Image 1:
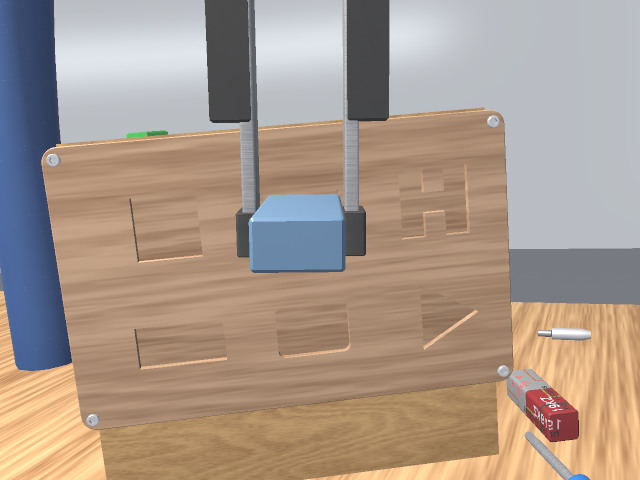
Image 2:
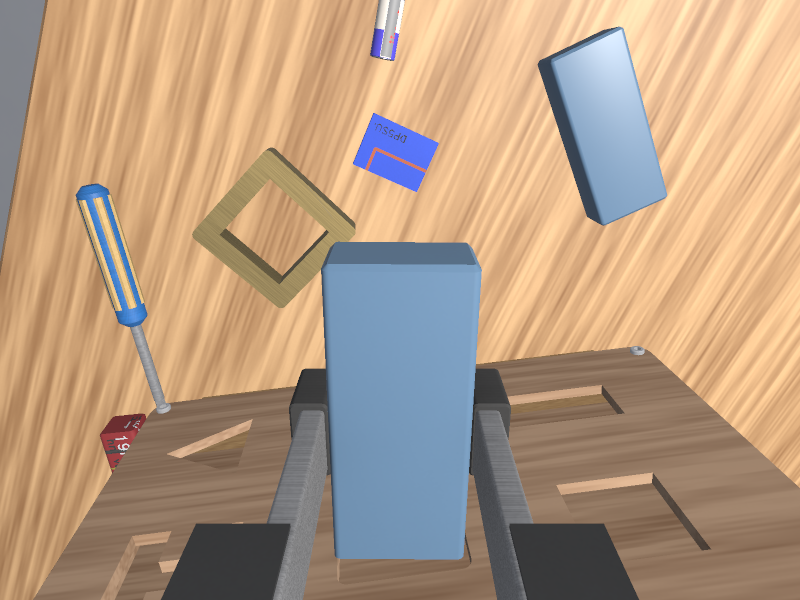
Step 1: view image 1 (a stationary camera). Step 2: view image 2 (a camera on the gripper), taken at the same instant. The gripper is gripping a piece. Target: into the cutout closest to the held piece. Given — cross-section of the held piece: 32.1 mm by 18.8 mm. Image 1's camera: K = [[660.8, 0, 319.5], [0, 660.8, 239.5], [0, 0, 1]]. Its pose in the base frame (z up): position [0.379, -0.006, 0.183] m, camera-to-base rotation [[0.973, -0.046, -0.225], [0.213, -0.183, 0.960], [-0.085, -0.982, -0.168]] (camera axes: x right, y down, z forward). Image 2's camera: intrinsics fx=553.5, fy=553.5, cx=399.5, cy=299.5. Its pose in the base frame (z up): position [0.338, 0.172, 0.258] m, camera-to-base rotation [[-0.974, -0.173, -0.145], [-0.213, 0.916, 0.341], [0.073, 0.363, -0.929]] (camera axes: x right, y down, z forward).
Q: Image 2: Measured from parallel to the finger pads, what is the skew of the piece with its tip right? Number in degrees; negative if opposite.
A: -0.4
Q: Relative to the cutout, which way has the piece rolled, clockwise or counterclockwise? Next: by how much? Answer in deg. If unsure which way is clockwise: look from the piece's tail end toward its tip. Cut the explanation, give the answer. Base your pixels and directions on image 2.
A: 4.2° clockwise
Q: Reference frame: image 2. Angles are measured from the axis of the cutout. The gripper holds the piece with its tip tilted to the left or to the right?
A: The tip is tilted to the left.
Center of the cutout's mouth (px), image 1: (302, 214)
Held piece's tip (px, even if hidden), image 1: (304, 215)
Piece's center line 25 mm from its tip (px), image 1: (302, 223)
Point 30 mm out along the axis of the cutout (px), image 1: (307, 223)
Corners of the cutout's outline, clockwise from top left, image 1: (262, 195), (338, 188), (341, 233), (267, 241)
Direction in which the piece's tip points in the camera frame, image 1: [0.01, -0.17, 0.99]
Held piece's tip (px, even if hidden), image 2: (399, 533)
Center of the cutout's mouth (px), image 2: (402, 543)
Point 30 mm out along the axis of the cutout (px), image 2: (390, 450)
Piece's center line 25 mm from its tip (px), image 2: (399, 454)
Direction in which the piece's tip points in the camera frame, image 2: [-0.01, 0.93, 0.36]
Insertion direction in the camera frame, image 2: [0.10, 0.92, 0.37]
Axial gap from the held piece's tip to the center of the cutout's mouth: 0.0037 m
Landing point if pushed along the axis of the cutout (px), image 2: (400, 544)
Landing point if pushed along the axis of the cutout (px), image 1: (303, 214)
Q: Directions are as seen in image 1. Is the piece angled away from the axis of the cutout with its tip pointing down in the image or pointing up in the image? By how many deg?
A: 0.4° up
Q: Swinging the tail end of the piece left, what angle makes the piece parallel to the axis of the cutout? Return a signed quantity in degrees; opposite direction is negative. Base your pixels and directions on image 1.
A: -5.9
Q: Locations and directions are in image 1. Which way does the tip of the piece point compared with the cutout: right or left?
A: Right
